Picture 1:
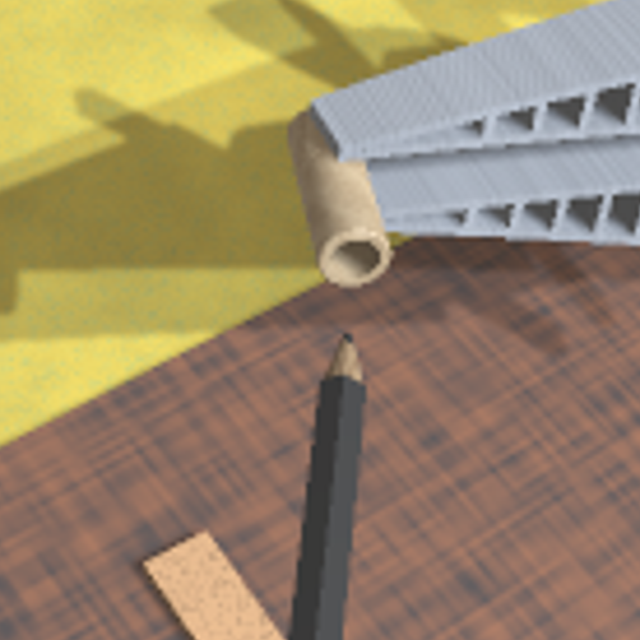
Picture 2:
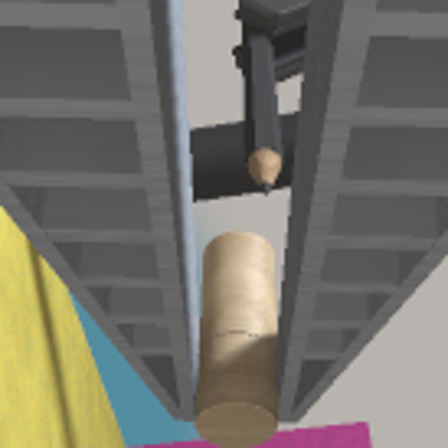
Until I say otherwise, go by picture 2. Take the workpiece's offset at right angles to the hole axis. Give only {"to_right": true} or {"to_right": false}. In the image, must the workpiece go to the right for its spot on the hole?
{"to_right": false}

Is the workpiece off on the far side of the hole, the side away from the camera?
Yes

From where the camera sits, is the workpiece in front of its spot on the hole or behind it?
behind

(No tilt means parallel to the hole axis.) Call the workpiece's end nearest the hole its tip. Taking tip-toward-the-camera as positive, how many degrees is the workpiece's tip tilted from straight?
14 degrees

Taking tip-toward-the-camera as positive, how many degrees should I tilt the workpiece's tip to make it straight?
-14 degrees
